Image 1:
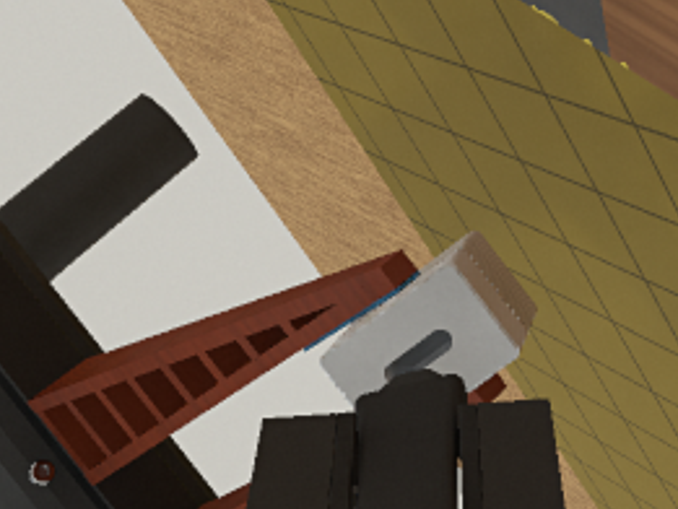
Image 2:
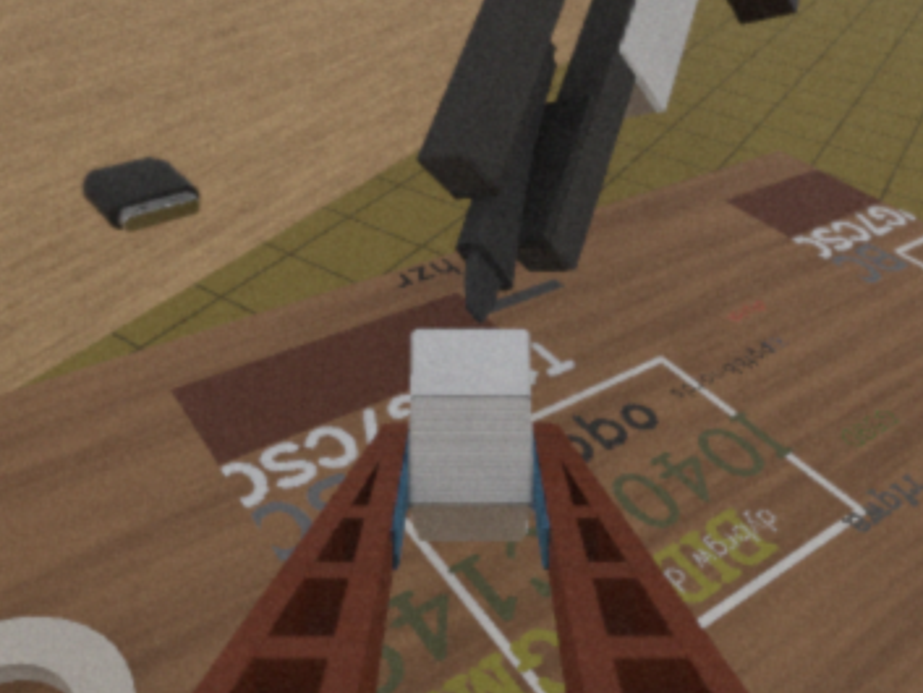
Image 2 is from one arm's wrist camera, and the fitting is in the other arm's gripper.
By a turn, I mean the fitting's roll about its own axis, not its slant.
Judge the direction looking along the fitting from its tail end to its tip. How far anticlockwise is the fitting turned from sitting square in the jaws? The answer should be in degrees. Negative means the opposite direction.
10

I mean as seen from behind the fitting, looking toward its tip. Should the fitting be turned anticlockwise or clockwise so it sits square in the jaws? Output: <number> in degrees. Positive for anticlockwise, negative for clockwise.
-10

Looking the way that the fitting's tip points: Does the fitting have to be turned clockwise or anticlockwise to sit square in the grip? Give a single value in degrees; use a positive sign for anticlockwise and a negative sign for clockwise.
-10

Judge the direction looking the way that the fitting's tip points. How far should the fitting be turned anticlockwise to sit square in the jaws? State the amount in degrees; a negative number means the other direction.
-10
